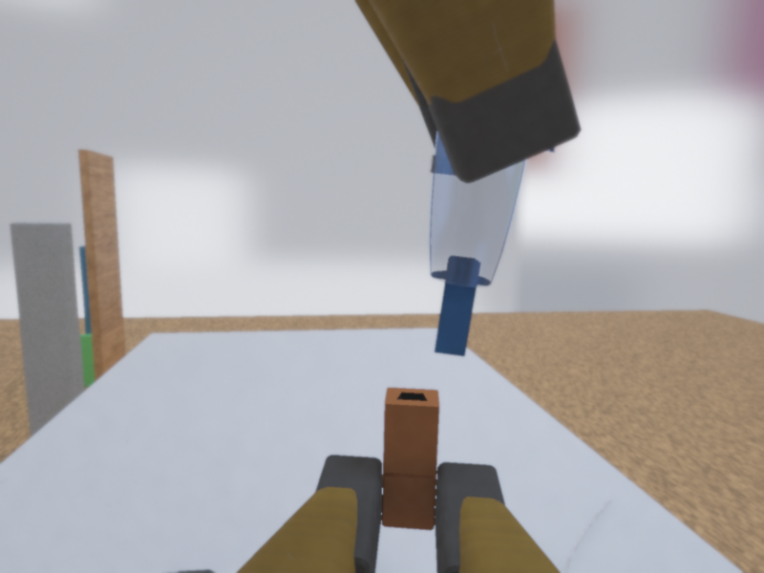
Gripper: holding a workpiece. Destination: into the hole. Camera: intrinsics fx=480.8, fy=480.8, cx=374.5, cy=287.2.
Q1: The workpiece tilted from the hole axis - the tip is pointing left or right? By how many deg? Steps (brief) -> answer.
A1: Tip at (448, 351)
20 mm back along its center line: (469, 222)
If it were straight, that would be at (455, 220)
The difference has a component of 13.6 px right
At about 7.04 px/mm, that's 13.6 / 7.04 = 1.9 mm
Its rear end leans asin(1.9 / 20) = 5° that way, so its tip points left
=> 5 degrees left
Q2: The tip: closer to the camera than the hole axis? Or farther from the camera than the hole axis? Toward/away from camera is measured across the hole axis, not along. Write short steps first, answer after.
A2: Tip at (448, 351), hole at (412, 396)
Gap along the axis ≈ 11.1 mm
Pushed straight in, it lands at (445, 418)
Its miss has a component of 19.7 px closer to the camera
Scale that way ≈ 2.58 px/mm
Offset = 19.7 / 2.58 = 7.6 mm
=> Closer
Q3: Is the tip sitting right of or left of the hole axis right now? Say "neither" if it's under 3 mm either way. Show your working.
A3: Tip at (448, 351), hole at (412, 396)
Gap along the axis ≈ 11.1 mm
Pushed straight in, it lands at (445, 418)
Its miss has a component of 34.1 px right
Scale that way ≈ 6.04 px/mm
Offset = 34.1 / 6.04 = 5.6 mm
=> Right
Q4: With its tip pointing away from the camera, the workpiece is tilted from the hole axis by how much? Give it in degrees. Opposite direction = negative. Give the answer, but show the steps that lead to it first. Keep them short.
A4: If it were straight, the workpiece would be seen about 72° from end-on
It's seen about 67° from end-on
Its rear end leans 72 - 67 = 5° closer to the camera, so its tip points farther from the camera
=> 5
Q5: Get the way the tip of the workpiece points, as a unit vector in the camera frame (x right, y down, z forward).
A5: [-0.10, 0.95, 0.28]
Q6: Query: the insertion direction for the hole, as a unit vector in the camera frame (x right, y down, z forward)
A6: [-0.02, 0.98, 0.19]
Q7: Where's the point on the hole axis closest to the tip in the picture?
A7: (414, 335)
